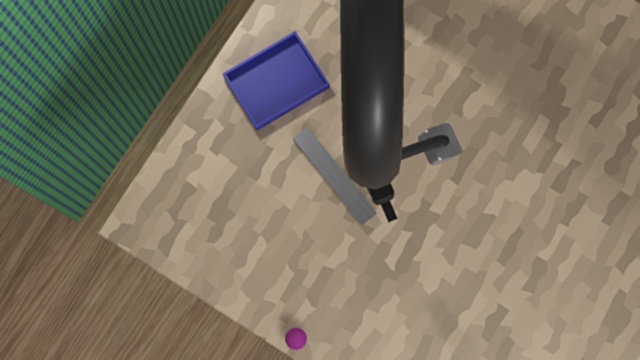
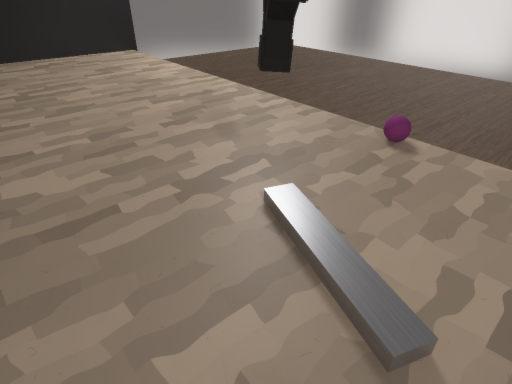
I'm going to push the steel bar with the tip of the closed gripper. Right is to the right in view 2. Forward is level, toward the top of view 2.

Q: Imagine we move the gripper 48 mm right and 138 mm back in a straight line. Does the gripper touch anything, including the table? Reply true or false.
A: false
